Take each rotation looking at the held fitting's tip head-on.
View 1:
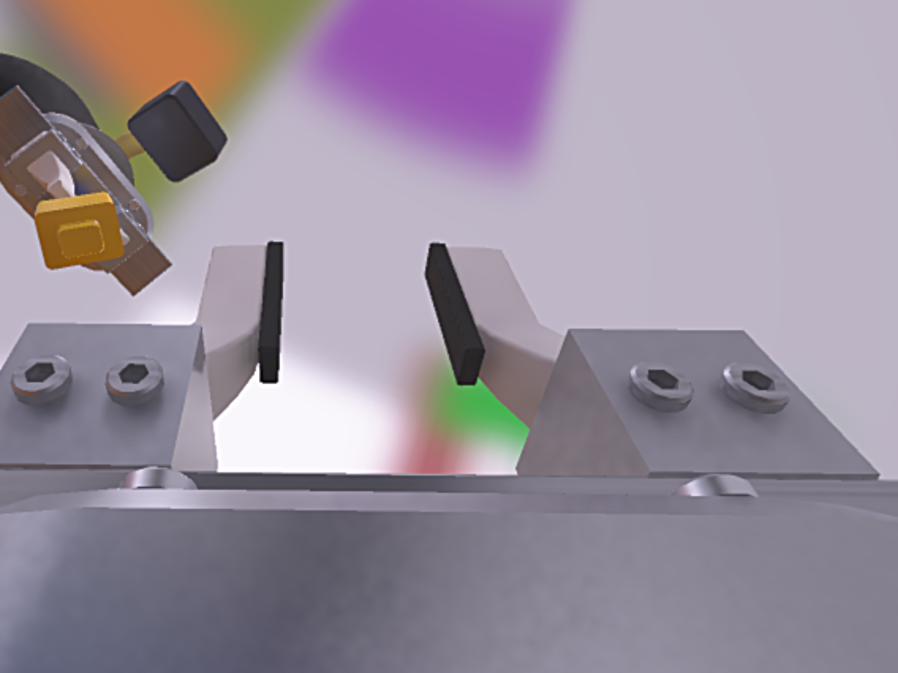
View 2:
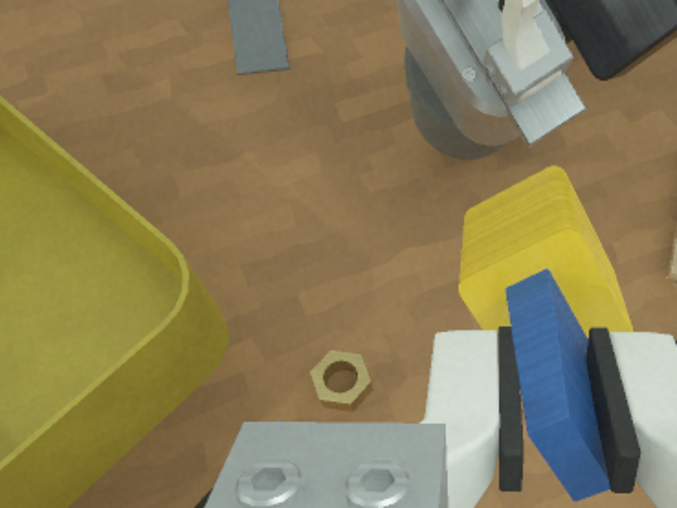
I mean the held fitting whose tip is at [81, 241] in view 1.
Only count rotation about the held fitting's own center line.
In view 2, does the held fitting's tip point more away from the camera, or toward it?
away

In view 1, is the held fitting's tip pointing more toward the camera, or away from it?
toward

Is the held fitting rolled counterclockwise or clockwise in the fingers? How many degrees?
clockwise, 29.5 degrees

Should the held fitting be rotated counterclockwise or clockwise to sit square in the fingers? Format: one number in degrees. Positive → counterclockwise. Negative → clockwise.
+29.5
